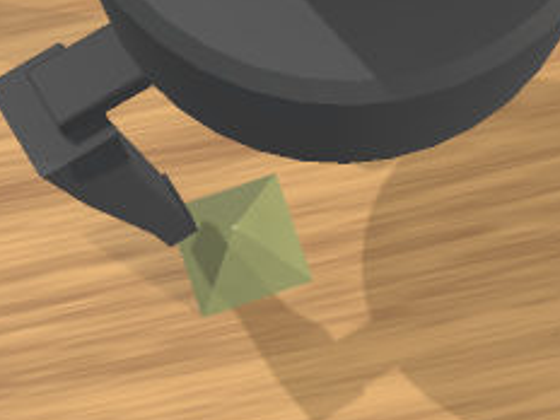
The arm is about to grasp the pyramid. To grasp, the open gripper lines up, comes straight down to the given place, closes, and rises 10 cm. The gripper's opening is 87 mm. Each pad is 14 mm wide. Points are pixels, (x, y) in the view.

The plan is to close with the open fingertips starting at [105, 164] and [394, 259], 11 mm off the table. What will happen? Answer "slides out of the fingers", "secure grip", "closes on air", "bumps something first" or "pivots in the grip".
slides out of the fingers
